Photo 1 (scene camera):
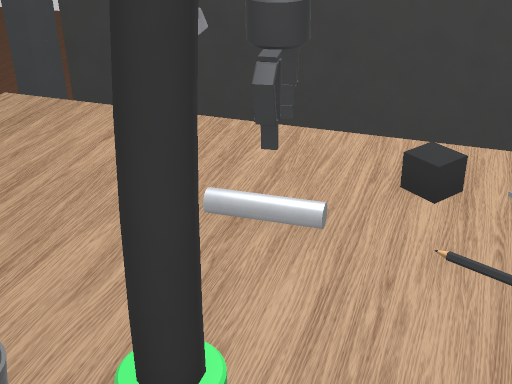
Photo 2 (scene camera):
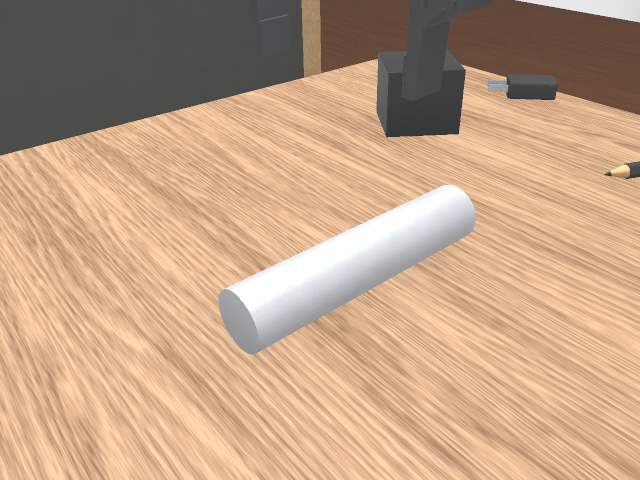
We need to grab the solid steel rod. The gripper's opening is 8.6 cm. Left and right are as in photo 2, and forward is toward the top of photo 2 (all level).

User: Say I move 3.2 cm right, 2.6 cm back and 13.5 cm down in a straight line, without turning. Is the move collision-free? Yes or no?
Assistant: No
